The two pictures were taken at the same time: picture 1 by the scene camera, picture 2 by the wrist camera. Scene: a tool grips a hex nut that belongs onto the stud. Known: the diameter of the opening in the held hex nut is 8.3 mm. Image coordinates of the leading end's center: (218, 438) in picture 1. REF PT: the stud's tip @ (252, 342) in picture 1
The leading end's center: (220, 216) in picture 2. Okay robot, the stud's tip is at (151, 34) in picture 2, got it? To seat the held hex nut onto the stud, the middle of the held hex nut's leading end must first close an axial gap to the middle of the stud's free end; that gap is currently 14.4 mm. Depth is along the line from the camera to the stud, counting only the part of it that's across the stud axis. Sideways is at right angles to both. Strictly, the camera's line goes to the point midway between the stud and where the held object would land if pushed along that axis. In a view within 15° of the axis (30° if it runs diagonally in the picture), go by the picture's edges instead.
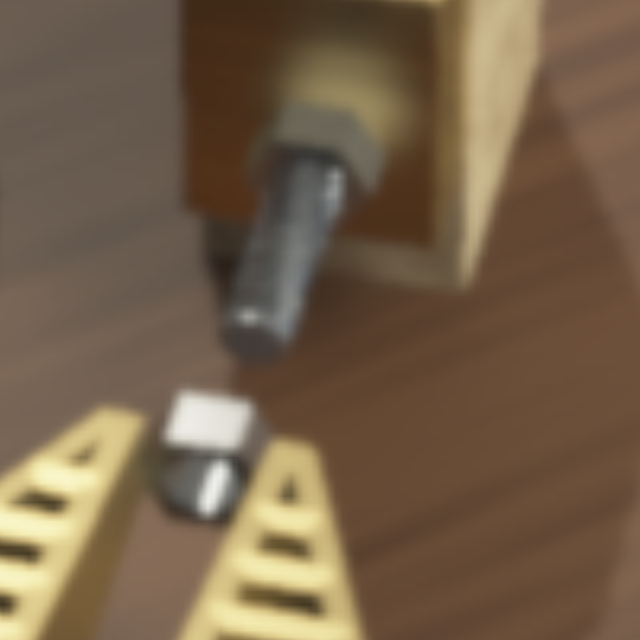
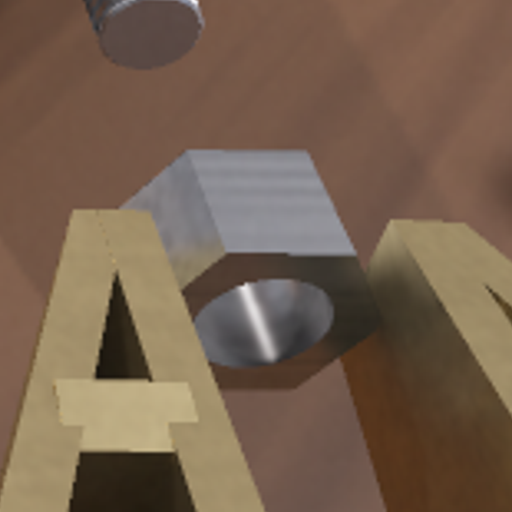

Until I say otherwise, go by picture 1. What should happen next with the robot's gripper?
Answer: It's lined up and straight, so slide it straight on.
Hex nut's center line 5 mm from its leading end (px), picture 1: (206, 472)
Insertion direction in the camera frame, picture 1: [0.09, -0.61, 0.78]
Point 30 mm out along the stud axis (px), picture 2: (330, 495)
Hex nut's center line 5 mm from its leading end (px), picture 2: (250, 294)
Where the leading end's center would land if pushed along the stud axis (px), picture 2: (150, 35)
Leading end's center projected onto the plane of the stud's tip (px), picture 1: (251, 342)
